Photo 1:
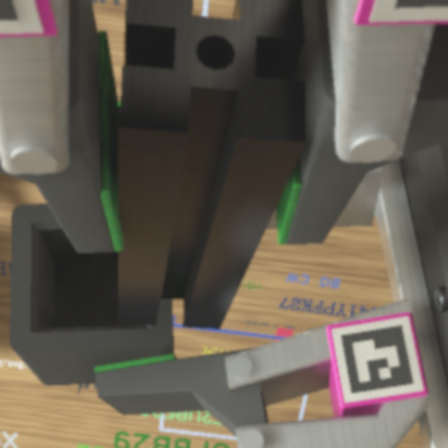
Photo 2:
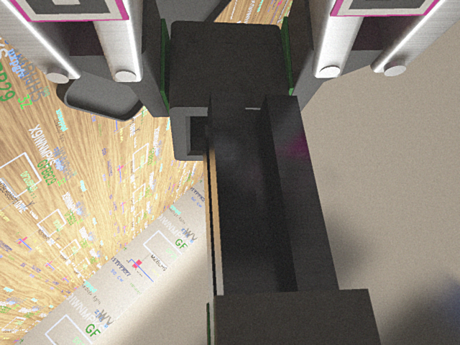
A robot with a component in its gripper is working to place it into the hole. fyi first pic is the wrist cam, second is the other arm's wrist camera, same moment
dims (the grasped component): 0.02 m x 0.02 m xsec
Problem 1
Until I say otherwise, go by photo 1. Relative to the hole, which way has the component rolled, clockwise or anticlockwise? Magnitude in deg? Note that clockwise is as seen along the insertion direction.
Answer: 4 deg clockwise
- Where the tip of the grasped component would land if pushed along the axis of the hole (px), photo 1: (171, 285)
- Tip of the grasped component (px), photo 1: (171, 278)
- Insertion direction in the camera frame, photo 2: [-0.05, -0.92, 0.38]
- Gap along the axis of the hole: 4.0 mm
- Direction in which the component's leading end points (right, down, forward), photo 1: [-0.11, 0.22, 0.97]
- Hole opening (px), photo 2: (226, 138)
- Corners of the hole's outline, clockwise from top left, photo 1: (37, 227), (141, 223), (144, 323), (36, 327)
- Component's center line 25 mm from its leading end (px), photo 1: (181, 225)
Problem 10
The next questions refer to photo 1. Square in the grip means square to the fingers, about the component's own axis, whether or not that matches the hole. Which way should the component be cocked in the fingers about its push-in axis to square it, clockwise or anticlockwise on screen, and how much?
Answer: anticlockwise, 4°
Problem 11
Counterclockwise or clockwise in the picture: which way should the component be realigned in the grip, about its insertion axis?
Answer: counterclockwise
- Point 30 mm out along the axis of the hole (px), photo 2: (232, 238)
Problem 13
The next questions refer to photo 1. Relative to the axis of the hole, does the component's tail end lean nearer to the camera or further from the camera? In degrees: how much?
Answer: 2 deg nearer
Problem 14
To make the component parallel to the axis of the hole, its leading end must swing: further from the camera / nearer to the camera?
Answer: Nearer
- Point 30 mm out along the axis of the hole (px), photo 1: (65, 207)
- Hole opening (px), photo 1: (90, 274)
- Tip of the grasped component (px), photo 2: (245, 120)
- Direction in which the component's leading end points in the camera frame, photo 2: [-0.08, -0.88, 0.47]
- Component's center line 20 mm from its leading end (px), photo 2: (254, 192)
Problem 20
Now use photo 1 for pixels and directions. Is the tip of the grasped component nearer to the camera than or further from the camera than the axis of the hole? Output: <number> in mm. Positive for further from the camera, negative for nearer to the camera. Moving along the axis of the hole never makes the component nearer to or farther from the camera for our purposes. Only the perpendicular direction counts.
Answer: -6.2
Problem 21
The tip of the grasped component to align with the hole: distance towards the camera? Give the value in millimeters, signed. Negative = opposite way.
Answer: -6.2
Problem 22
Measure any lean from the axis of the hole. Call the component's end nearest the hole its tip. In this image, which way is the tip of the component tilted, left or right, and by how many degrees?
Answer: Left, 6 degrees
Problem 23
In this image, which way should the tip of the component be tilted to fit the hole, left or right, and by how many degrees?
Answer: Right, 6 degrees
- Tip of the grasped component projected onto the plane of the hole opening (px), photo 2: (244, 106)
